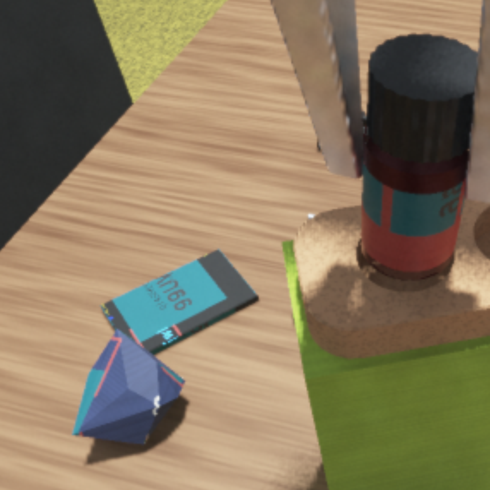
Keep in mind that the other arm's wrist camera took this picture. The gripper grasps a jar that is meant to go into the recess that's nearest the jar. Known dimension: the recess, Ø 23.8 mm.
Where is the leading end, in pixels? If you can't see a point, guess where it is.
[406, 251]

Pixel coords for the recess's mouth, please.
[405, 253]

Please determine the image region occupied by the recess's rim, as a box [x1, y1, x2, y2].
[356, 217, 454, 292]

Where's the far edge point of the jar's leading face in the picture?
[408, 225]

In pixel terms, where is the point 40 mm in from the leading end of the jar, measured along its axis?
[425, 90]

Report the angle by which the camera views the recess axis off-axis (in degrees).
42.2 degrees

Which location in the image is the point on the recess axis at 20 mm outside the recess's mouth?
[408, 187]

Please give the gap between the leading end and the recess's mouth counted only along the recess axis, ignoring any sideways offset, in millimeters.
2.7 mm

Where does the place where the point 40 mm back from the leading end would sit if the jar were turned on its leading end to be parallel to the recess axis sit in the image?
[415, 95]

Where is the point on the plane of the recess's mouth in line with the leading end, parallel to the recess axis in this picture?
[406, 259]

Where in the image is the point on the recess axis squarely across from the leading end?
[405, 245]

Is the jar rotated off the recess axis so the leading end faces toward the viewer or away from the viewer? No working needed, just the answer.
toward

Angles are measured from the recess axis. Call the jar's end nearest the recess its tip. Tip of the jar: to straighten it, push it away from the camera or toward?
Away

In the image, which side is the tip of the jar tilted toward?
Left

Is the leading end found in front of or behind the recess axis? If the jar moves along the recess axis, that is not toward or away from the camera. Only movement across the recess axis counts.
in front

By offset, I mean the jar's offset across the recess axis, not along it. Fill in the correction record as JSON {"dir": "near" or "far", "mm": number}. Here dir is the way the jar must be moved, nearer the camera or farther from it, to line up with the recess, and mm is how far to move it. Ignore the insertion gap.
{"dir": "far", "mm": 1.9}
